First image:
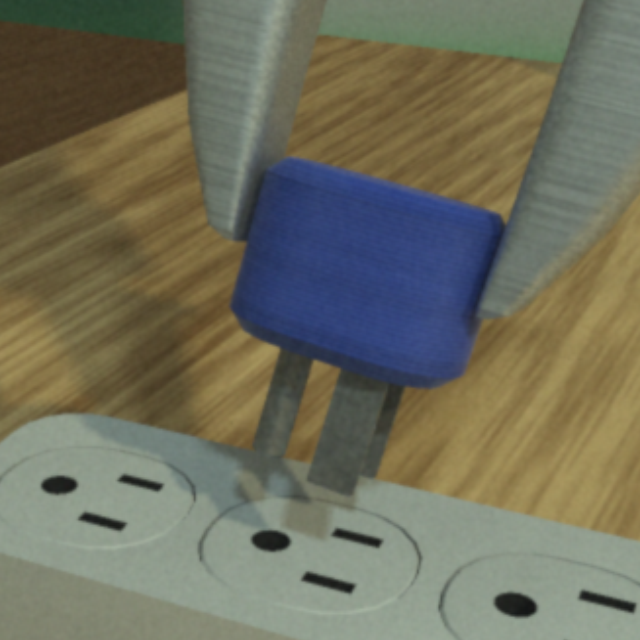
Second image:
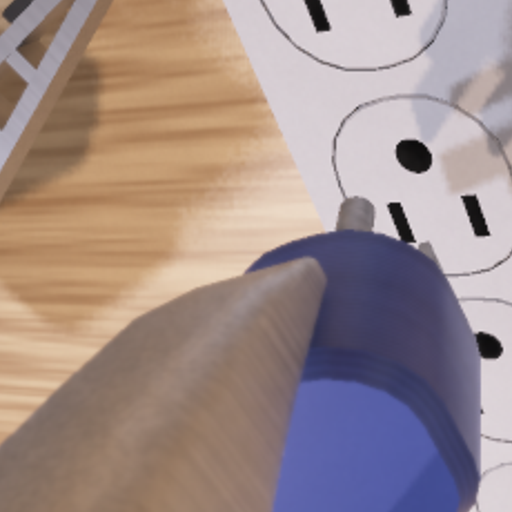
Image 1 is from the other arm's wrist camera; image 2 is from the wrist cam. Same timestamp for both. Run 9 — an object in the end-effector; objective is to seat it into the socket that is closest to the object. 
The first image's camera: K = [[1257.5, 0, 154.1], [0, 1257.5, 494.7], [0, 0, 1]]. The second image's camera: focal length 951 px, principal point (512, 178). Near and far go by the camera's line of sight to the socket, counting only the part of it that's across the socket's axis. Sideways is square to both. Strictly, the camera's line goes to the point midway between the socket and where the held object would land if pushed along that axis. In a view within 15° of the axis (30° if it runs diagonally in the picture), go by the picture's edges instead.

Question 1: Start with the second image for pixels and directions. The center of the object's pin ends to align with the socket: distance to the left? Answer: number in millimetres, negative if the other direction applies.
-2

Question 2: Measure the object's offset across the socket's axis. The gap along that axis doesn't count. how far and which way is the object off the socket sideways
2 mm left

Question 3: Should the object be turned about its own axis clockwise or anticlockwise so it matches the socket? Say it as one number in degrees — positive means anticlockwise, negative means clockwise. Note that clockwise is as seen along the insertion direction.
-1

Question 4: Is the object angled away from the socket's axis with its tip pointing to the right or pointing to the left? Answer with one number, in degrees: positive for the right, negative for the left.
-17

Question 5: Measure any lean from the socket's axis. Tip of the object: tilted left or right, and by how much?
Left by 17°
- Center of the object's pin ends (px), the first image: (306, 467)
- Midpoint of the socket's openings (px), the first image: (309, 550)
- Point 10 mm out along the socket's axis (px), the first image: (314, 490)
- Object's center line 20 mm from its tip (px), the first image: (350, 327)
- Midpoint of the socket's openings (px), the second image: (426, 190)
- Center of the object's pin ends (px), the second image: (375, 241)
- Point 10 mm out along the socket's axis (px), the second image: (400, 228)
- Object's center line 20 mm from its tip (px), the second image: (359, 346)
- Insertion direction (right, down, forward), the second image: [0.30, -0.51, 0.81]
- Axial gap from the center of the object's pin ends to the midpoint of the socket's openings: 14 mm
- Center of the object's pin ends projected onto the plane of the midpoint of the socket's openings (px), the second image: (415, 187)
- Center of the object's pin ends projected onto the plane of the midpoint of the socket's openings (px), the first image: (299, 555)

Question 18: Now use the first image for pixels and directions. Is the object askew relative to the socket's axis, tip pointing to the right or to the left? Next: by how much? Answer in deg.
12° left
